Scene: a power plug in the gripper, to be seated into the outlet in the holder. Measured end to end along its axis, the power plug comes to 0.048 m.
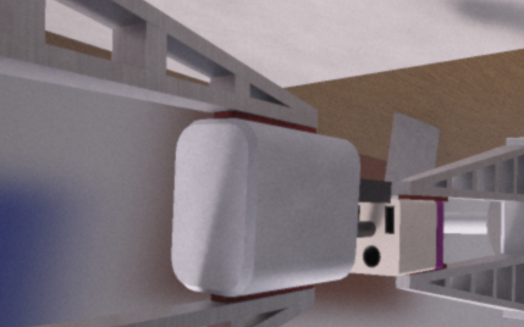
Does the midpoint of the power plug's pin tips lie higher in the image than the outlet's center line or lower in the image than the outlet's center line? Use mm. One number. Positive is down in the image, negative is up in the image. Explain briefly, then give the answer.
Tip at (371, 209), outlet at (371, 236)
Gap along the axis ≈ 0.7 mm
Pushed straight in, it lands at (373, 209)
Its miss has a component of 27.4 px up in the image
Scale that way ≈ 3.39 px/mm
Offset = 27.4 / 3.39 = 8.1 mm
So: -8.1
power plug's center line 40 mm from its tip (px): (244, 206)
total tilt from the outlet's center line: 0°
